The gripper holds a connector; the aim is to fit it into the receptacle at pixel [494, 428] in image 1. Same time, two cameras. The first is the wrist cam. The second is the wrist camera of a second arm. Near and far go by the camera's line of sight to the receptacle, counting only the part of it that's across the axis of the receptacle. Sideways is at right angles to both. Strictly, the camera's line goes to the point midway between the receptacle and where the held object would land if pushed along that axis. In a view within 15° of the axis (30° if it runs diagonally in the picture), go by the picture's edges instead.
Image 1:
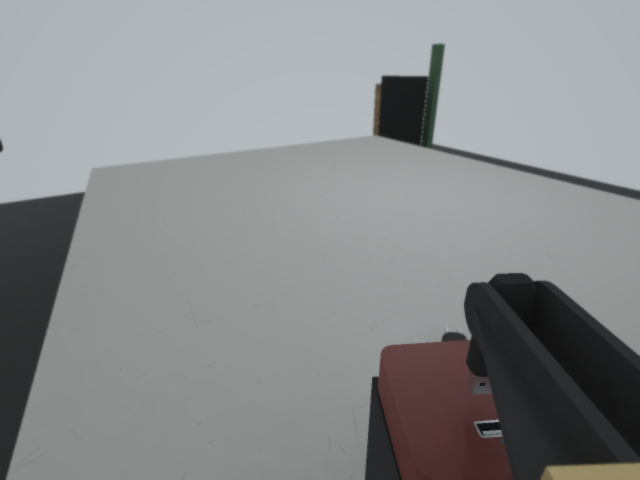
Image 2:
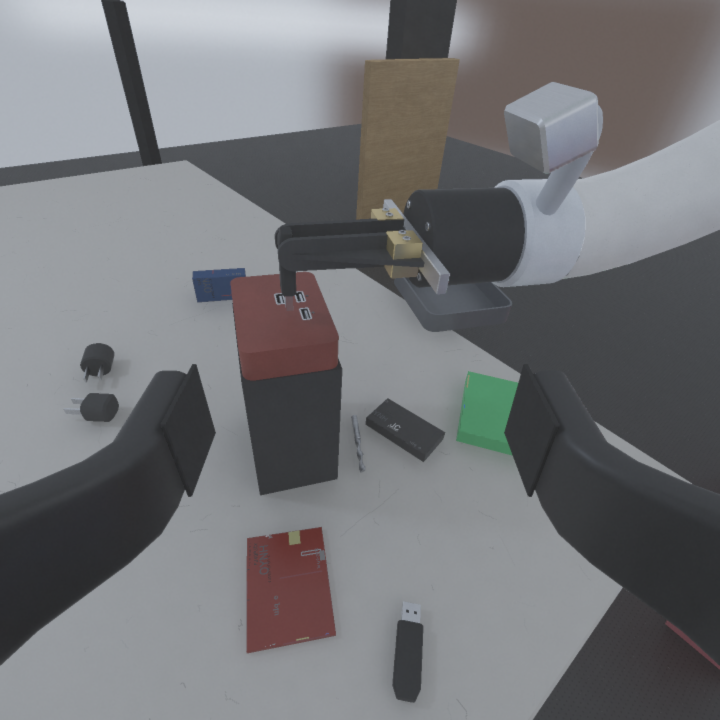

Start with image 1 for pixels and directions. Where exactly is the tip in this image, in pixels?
(483, 389)
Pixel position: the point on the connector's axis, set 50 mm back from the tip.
(512, 282)
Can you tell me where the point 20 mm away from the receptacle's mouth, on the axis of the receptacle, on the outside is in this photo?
(507, 390)
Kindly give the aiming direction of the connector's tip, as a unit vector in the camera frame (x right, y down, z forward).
[0.03, 0.89, 0.46]
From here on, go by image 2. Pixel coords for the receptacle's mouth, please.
(305, 313)
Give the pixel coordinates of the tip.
(288, 305)
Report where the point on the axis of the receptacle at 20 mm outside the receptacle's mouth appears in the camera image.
(304, 287)
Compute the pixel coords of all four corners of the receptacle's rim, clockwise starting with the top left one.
(300, 309), (307, 308), (310, 318), (303, 319)
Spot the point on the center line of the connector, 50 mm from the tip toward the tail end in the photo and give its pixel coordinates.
(285, 233)
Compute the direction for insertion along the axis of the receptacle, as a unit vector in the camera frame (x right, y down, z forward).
[-0.06, 0.76, 0.65]
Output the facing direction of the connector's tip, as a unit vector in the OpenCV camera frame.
[-0.07, 0.75, 0.66]
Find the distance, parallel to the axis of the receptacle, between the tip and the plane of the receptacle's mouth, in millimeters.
7.9 mm
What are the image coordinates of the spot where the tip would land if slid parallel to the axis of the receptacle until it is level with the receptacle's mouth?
(289, 315)
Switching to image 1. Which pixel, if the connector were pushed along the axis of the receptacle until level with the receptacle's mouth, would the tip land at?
(480, 403)
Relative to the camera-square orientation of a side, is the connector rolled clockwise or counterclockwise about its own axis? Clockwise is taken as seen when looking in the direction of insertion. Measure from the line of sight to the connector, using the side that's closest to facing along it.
counterclockwise
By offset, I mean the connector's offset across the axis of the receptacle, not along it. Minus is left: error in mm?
-7.1 mm
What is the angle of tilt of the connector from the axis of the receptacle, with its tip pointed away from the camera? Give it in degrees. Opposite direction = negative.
+1
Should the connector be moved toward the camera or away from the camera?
toward the camera
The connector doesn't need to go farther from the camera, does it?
No, it doesn't.
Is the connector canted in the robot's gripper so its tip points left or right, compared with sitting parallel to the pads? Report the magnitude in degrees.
right, 1°
